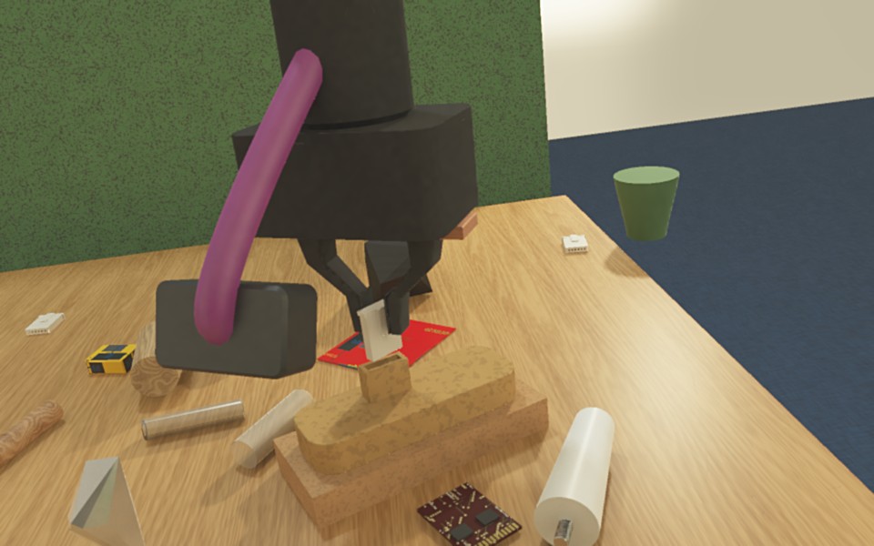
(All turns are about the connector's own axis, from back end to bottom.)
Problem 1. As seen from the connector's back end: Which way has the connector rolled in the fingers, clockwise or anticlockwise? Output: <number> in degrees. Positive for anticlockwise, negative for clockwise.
-28

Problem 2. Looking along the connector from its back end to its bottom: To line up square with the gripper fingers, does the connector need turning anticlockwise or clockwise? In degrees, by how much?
28° anticlockwise

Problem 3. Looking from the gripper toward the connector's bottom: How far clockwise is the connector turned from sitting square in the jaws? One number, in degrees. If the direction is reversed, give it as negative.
28
